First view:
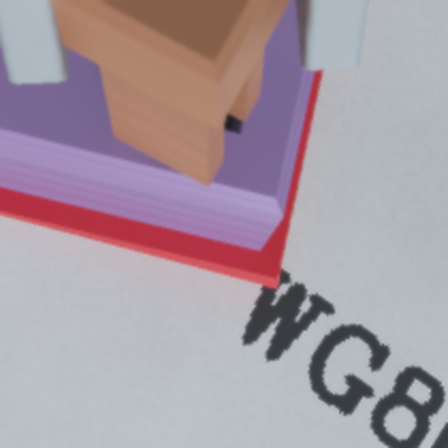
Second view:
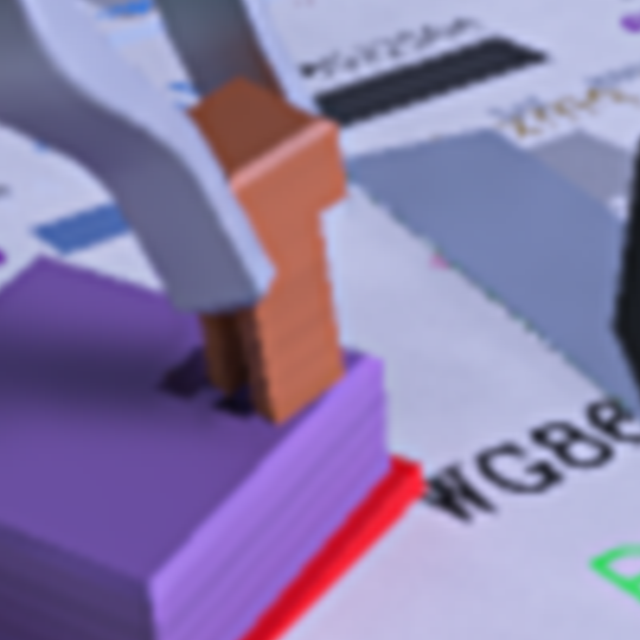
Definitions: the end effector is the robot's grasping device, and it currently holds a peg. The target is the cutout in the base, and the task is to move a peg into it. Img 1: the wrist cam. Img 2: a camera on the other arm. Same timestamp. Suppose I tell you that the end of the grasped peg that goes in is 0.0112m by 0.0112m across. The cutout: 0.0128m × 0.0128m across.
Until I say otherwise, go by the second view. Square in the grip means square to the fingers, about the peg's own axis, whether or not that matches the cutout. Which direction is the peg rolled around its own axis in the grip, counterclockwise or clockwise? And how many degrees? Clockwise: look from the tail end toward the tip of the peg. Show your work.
Across its tip, its midline runs from [242, 404] to [311, 356]
Square in the fingers, that would run from [265, 412] to [289, 349]
So it's rolled about 32° clockwise
=> clockwise, 32 deg
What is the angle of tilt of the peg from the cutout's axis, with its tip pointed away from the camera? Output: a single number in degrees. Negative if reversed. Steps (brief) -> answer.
Tip at [277, 380]
30 mm back along its center line: [243, 174]
If it were straight, that would be at [260, 158]
The difference has a component of 13.5 px towards the camera
At about 4.44 px/mm, that's 13.5 / 4.44 = 3.0 mm
Its tail end leans asin(3.0 / 30) = 6° that way, so its tip points away from the camera
=> 6
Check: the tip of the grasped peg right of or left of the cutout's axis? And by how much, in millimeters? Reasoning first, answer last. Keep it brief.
Tip at [277, 380], cutout at [228, 374]
Gap along the axis ≈ 1.0 mm
Pushed straight in, it lands at [278, 387]
Its miss has a component of 48.7 px right
Scale that way ≈ 8.47 px/mm
Offset = 48.7 / 8.47 = 5.7 mm
=> right, 5.7 mm
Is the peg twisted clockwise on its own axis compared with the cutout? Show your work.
Across its tip, its midline runs from [242, 404] to [311, 356]
Matched to the cutout, that would run from [253, 409] to [301, 351]
So it's rolled about 17° clockwise
=> yes
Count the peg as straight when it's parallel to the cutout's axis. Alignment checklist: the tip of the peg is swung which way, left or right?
right
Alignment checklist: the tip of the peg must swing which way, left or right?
left
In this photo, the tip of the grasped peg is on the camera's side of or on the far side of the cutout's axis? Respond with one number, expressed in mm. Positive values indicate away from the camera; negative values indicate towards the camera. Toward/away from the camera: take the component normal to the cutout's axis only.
-3.0
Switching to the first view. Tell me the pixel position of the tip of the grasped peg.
[187, 115]
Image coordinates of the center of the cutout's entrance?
[193, 58]
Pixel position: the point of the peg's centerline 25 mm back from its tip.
[182, 10]
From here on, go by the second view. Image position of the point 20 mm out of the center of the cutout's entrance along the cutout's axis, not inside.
[216, 231]
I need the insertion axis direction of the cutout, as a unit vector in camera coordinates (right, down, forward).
[0.12, 0.91, 0.39]
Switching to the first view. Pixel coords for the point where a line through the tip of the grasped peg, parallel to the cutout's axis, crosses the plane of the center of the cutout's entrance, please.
[186, 119]
